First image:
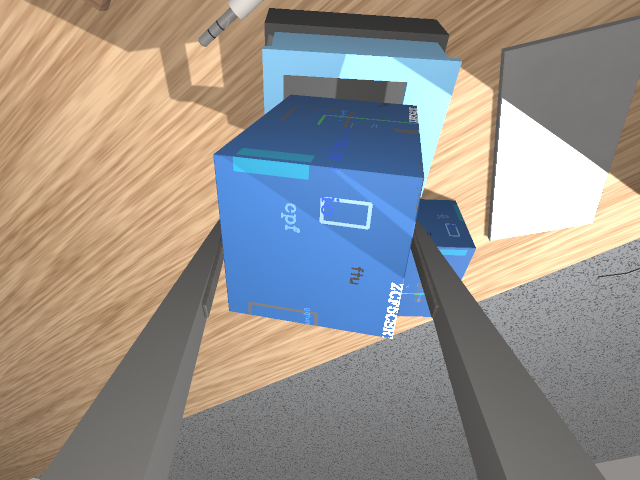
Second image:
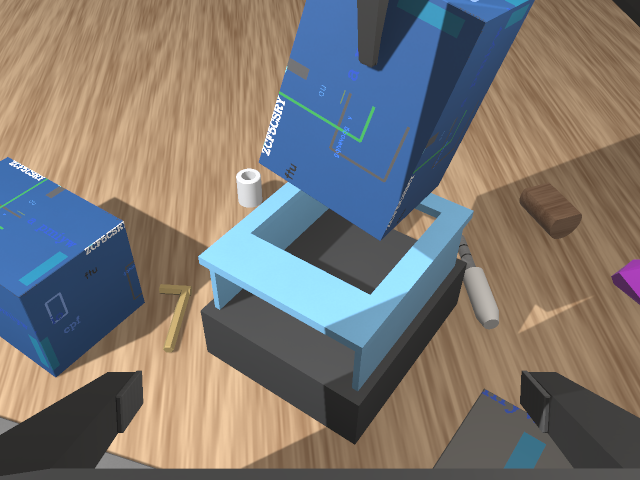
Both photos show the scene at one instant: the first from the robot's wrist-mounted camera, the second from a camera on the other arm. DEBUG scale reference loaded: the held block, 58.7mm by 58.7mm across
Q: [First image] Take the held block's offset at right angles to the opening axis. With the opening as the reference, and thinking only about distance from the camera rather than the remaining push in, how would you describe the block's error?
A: Closer to the camera than the target
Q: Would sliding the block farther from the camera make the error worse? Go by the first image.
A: No
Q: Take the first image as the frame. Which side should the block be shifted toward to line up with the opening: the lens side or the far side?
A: the far side
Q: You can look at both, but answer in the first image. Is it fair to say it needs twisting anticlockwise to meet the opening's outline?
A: No
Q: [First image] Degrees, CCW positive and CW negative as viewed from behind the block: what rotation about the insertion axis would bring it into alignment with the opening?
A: -2°
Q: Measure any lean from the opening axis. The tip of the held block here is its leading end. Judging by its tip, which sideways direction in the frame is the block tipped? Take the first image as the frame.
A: Right
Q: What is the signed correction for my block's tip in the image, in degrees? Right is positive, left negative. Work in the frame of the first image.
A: -10°
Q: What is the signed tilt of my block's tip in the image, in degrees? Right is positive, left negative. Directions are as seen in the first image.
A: 10°
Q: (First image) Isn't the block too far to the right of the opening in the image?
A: Yes
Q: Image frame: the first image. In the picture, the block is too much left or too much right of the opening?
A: Too much right
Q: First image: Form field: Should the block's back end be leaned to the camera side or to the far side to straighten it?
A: The back end should be leaned 14° to the far side.
